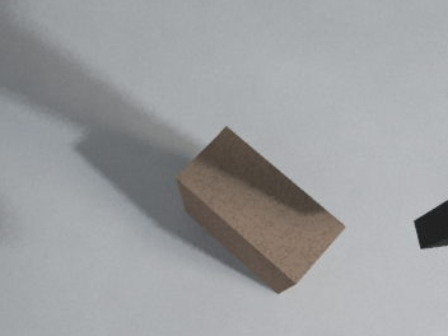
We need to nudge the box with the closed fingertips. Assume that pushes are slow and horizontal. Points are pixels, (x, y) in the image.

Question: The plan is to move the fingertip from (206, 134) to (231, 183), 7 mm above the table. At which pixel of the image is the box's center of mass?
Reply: (254, 218)

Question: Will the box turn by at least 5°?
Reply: No
